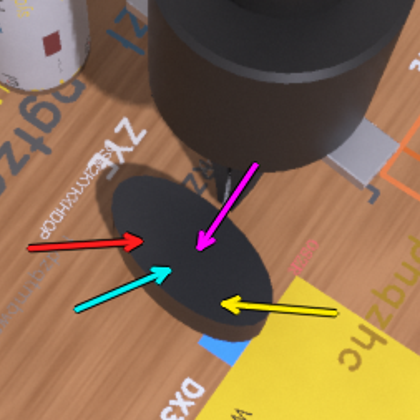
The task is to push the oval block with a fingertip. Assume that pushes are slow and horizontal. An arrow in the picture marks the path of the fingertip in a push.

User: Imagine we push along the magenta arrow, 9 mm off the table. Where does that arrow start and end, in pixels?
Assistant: From (255, 165) to (199, 247)

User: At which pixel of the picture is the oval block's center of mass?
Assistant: (190, 259)

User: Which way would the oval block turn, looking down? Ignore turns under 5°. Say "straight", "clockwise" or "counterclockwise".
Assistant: straight
